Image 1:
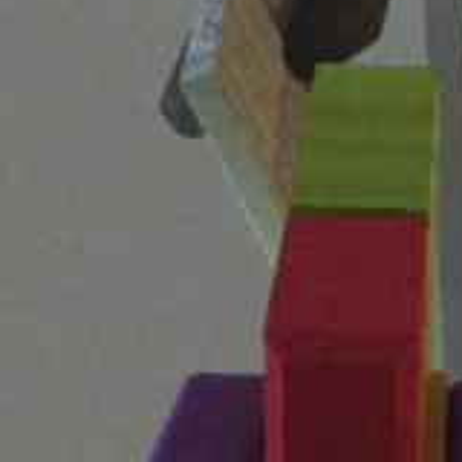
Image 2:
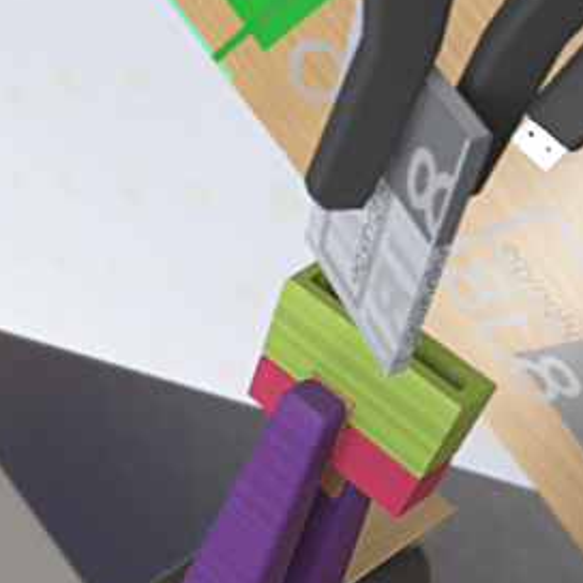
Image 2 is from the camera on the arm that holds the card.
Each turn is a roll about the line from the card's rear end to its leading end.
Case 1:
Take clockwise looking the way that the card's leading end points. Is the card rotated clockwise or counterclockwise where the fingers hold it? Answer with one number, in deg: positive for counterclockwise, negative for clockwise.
11
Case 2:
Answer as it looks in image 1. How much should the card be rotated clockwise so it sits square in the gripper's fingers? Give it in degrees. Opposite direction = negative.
-11
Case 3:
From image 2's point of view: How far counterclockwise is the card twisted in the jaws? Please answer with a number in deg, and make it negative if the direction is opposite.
11
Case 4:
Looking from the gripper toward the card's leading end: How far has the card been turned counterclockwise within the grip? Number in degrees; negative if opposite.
11
